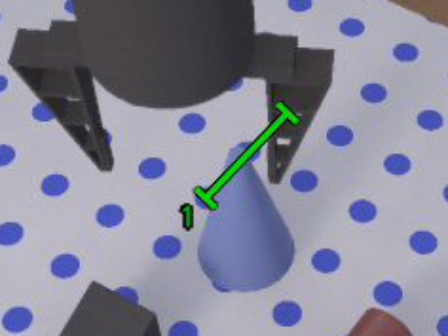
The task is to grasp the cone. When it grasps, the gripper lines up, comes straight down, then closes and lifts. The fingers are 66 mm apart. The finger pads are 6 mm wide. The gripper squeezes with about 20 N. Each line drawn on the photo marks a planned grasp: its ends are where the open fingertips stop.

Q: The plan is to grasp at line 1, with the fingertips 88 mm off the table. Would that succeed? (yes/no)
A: no
